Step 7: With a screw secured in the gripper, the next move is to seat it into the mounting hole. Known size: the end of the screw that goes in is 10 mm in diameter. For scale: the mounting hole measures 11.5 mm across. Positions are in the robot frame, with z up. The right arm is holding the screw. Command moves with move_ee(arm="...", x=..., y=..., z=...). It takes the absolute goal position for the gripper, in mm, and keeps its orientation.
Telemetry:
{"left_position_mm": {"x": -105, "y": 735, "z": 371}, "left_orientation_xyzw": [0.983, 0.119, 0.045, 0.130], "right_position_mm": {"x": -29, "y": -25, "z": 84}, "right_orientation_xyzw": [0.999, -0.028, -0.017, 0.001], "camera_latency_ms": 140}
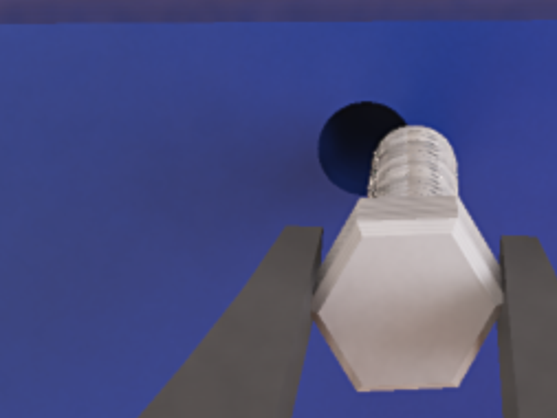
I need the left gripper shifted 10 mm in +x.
move_ee(arm="left", x=-95, y=735, z=371)
